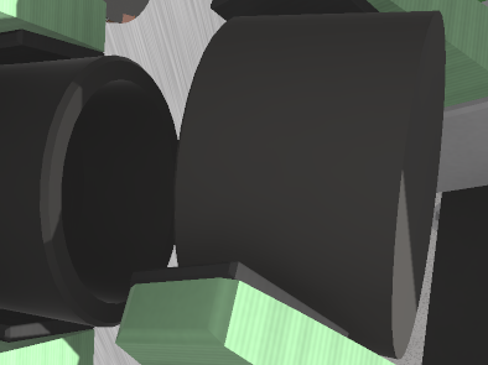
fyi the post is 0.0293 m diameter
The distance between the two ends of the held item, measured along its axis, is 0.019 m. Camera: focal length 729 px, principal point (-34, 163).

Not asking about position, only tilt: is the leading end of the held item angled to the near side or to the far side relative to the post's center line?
Near side

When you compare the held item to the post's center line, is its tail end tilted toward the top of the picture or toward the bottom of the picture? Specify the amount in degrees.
Down, 4°

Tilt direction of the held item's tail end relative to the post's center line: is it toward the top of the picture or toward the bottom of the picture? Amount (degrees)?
Down, 4°

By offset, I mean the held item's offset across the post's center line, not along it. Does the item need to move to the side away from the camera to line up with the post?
No

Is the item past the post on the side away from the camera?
Yes

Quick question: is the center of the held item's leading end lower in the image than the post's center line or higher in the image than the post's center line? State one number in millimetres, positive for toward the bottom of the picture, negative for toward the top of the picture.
-3

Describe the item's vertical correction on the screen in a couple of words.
Move it down

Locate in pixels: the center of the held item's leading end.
(229, 168)

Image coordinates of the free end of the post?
(124, 191)

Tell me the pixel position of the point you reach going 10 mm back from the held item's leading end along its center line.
(325, 177)

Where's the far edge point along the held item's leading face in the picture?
(270, 170)

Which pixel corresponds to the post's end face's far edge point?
(181, 191)

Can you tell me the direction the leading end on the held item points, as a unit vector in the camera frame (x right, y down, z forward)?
[-0.79, -0.09, 0.60]

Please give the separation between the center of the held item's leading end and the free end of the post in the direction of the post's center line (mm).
7 mm

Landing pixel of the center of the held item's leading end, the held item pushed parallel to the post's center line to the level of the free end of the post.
(176, 166)

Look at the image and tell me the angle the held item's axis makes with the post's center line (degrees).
6°
